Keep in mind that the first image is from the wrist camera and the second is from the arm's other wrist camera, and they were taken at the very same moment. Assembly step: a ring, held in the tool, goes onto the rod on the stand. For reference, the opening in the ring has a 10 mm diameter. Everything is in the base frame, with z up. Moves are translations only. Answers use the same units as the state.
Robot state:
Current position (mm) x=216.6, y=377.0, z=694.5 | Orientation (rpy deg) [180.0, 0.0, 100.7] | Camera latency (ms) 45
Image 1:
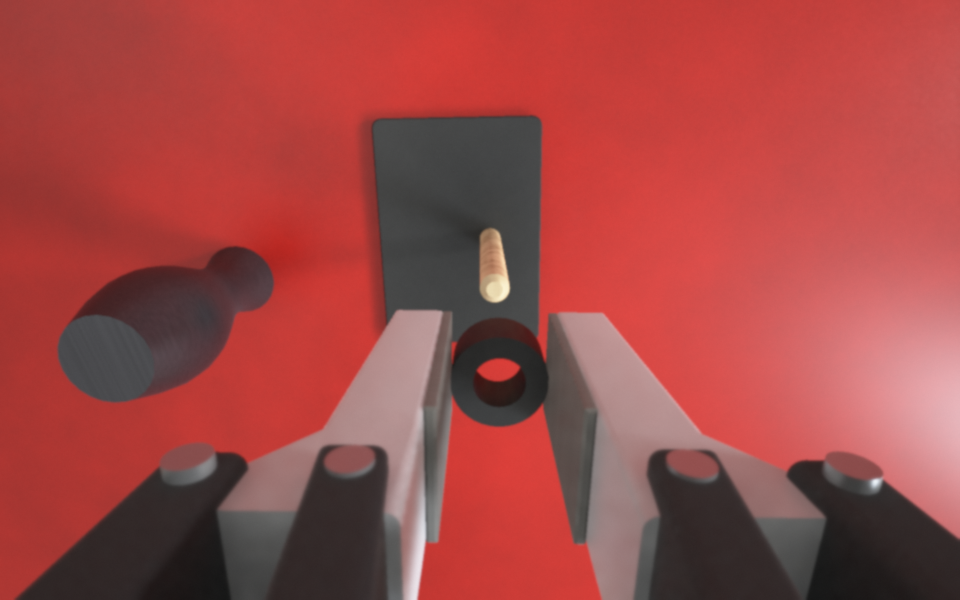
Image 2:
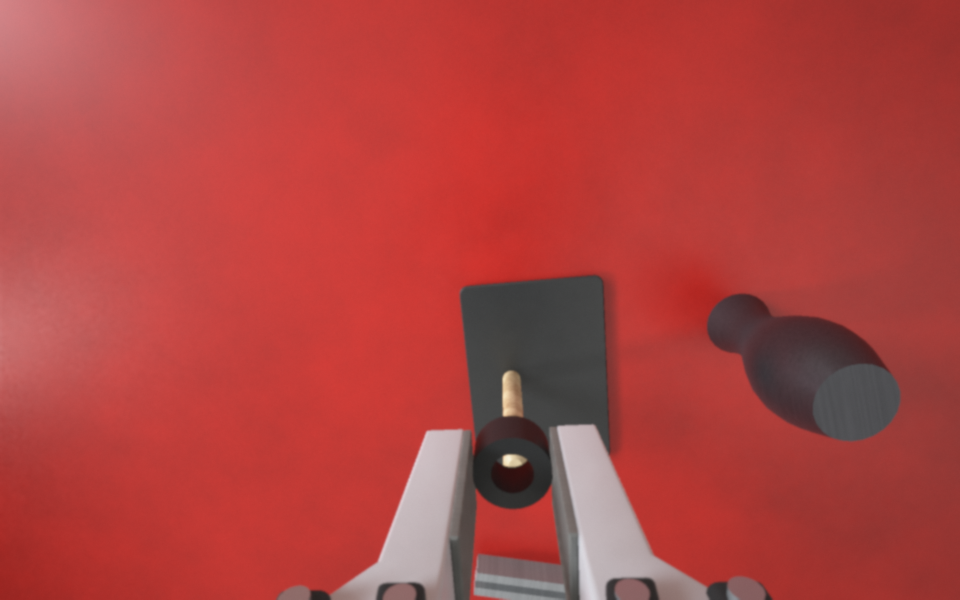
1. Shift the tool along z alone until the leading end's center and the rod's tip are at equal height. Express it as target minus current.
x=0.0, y=0.0, z=-11.4
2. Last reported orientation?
[180.0, 0.0, 100.7]
